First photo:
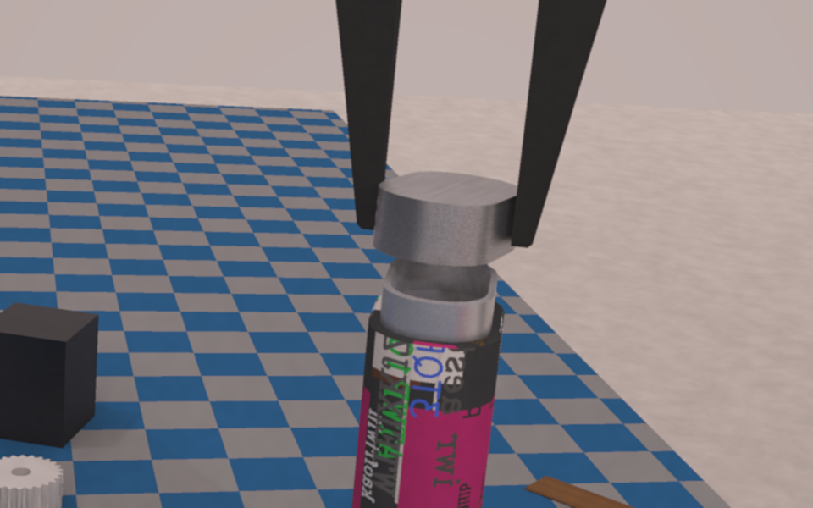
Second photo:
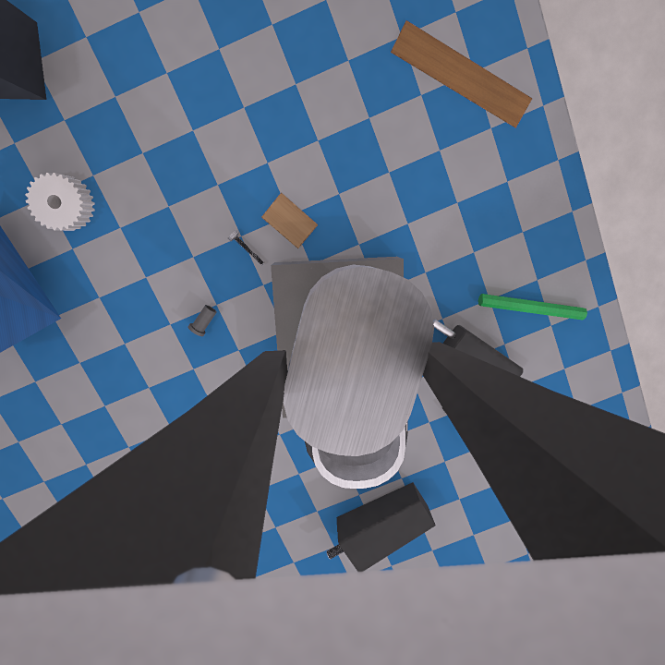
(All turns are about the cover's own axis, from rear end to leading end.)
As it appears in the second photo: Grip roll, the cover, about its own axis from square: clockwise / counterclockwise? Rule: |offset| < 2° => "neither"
Clockwise

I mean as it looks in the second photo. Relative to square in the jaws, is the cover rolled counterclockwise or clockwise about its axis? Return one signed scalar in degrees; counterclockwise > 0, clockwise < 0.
-17

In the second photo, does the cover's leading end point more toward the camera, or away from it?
Away
